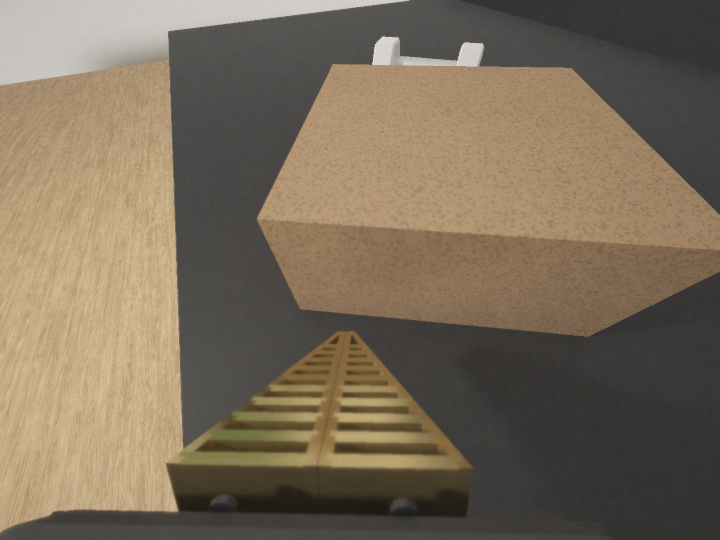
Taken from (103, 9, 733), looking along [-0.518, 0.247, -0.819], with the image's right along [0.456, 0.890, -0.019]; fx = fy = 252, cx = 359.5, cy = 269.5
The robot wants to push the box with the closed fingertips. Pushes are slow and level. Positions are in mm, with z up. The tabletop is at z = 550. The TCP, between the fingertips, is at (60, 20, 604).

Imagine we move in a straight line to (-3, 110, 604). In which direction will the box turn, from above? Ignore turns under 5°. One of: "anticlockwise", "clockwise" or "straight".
straight

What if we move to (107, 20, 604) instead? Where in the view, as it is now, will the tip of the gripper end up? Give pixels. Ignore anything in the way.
(393, 440)

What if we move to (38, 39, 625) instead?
(359, 276)

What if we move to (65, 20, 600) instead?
(350, 354)

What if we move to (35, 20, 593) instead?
(330, 313)

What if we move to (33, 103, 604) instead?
(443, 250)

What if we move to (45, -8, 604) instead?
(285, 344)

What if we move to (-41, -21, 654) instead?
(187, 179)
